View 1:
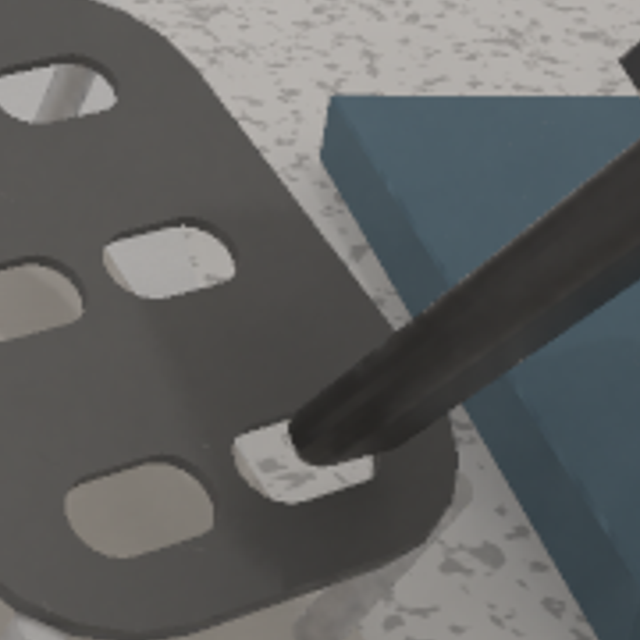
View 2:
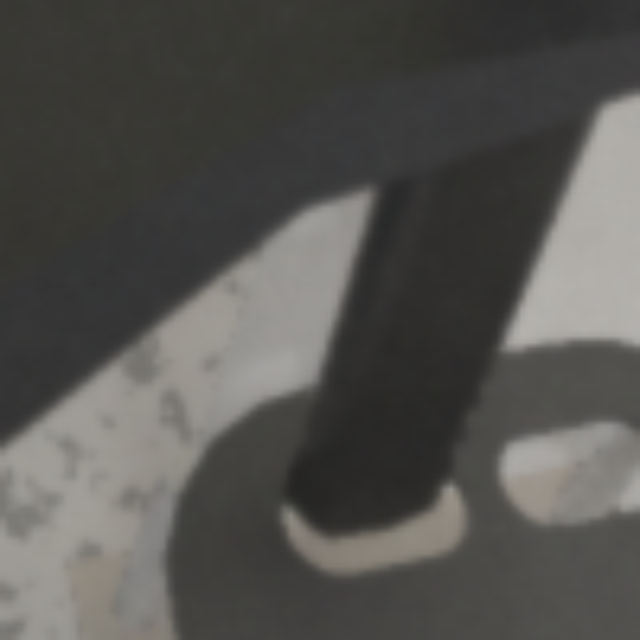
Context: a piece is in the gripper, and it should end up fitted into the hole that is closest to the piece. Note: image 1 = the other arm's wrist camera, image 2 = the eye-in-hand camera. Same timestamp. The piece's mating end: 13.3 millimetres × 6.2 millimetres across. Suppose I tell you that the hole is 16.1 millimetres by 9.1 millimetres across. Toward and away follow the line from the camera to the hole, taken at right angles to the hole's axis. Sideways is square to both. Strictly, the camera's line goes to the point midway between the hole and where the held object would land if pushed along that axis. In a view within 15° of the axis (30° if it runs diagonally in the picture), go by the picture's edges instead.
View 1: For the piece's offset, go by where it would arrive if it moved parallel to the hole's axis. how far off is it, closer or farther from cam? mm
farther, 2.1 mm
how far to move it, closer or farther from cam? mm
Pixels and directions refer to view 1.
closer, 2.1 mm
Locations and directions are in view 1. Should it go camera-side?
Yes.
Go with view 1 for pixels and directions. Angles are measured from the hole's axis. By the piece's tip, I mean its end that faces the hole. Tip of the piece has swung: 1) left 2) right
1
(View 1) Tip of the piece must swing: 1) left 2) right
2
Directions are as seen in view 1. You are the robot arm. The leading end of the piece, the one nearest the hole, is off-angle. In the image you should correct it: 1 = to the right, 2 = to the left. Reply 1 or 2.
1
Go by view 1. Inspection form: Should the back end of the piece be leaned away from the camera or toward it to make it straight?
The back end should be leaned 5.2° away from the camera.
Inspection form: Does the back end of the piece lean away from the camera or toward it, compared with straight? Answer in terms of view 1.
The back end leans 5.2° toward the camera.
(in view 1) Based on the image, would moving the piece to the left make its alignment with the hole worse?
No
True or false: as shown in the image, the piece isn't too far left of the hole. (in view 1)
True
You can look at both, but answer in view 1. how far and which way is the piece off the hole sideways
1.0 mm right
